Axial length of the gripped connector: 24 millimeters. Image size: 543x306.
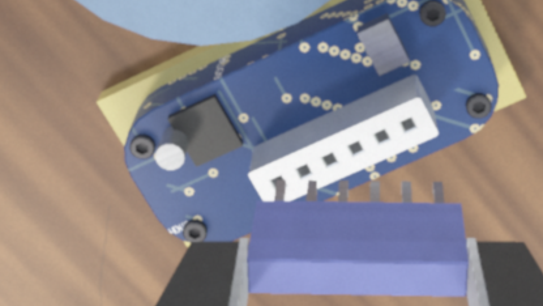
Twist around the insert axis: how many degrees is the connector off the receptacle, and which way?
26.3°, clockwise
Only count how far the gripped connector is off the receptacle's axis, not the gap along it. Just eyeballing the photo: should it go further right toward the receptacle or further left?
It should go further left.
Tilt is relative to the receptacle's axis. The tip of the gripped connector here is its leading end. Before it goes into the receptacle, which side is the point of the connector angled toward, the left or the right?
It's angled toward the right.
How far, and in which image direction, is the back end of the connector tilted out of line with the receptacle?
1.6° to the left
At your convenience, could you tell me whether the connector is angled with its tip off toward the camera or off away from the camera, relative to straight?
Toward
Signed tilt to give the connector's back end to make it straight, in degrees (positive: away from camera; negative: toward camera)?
-4.6°
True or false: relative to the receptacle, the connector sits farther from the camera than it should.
False
